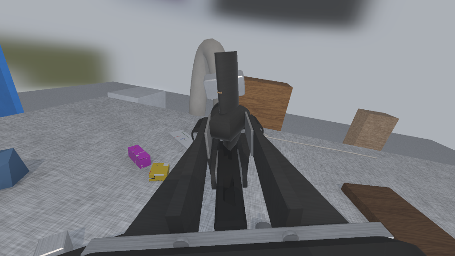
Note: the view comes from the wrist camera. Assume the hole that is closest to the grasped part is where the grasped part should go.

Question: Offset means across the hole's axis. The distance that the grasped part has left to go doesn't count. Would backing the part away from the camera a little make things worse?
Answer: Yes

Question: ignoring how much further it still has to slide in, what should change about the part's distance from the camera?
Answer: make it closer

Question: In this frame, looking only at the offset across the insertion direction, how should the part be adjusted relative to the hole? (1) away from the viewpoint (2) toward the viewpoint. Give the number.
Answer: 2

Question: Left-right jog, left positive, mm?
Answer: 4.6 mm

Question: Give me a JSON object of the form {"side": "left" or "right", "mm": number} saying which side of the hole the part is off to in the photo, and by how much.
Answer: {"side": "right", "mm": 4.6}

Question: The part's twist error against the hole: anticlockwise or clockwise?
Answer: The twist error is clockwise.

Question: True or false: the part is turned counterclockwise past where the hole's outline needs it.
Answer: False

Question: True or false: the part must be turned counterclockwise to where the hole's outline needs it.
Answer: True
